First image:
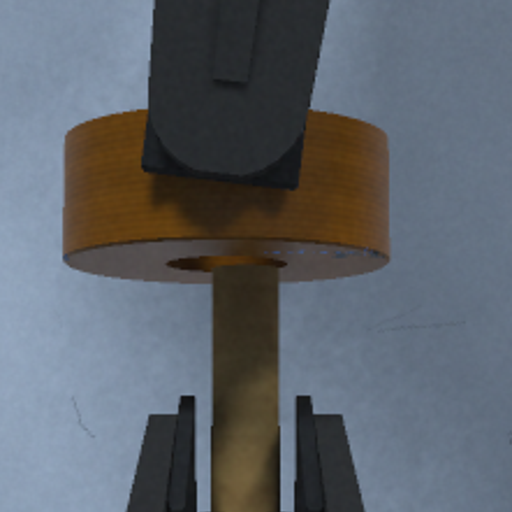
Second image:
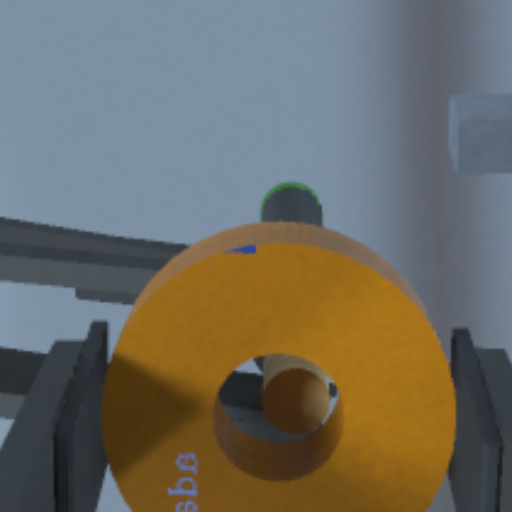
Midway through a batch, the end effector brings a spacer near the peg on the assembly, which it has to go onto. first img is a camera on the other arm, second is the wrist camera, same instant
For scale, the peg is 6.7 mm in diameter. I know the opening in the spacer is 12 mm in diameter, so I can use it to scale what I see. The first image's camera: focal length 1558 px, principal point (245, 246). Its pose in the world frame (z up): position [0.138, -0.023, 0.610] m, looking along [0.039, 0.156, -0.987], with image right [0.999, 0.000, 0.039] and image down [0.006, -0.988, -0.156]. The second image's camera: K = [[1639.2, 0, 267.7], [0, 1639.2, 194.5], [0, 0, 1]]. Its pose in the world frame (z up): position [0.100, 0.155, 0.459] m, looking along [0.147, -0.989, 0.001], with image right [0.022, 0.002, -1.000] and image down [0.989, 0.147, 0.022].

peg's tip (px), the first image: (245, 268)
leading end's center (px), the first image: (226, 264)
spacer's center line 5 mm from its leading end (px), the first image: (226, 214)
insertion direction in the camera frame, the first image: [0.00, 0.99, -0.14]
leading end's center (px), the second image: (278, 382)
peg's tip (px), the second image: (296, 401)
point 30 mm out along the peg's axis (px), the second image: (298, 503)
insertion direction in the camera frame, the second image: [0.01, -0.15, 0.99]
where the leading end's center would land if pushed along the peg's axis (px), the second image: (278, 382)
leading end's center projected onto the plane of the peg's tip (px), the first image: (226, 266)
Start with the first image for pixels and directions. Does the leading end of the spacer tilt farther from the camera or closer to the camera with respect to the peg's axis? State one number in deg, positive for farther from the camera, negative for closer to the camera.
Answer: 0
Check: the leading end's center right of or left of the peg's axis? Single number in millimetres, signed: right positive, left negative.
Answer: -1.9
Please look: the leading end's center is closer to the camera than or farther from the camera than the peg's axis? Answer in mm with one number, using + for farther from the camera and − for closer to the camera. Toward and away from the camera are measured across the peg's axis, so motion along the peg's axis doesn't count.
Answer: -1.8
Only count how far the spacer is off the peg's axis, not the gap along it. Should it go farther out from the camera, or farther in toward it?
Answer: Farther out from the camera, 1.8 mm.
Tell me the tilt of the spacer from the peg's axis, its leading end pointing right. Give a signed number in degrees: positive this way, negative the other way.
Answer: 0
